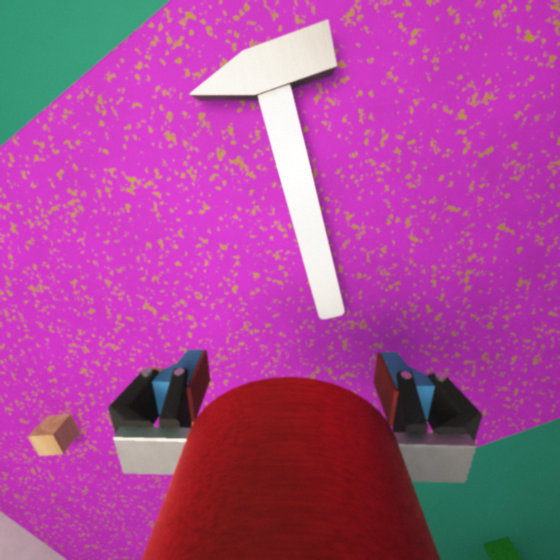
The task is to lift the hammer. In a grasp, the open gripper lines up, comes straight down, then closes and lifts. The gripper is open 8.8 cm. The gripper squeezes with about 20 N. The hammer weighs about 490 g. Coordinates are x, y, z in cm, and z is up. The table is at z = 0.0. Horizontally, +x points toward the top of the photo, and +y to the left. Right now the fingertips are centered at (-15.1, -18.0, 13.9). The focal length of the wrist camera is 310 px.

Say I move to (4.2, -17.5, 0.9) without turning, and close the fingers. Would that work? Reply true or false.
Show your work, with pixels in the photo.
Open fingertips: (225, 18) and (352, 14)
Their height above the table: 0.9 cm
Way in: clear.
The fingers overlap it by 1.7 cm from their tips.
They meet a corner or a slope.
That's too steep for friction to hold.
Answer: false

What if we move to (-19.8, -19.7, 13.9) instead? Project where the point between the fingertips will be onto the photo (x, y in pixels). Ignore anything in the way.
(319, 433)

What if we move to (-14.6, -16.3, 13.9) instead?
(260, 358)

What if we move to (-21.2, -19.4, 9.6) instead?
(309, 398)

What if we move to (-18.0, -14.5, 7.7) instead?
(244, 345)
